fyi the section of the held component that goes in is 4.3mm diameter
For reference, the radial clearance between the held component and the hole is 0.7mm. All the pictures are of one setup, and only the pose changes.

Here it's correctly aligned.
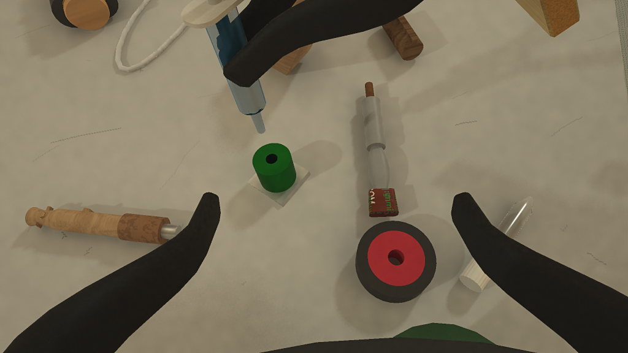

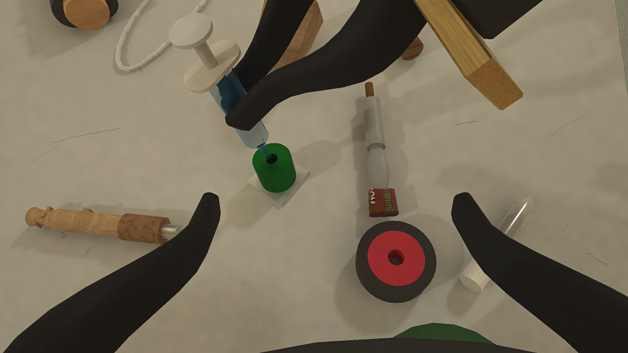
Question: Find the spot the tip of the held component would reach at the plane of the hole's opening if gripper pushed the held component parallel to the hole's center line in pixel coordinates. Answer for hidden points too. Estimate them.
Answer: [269, 159]
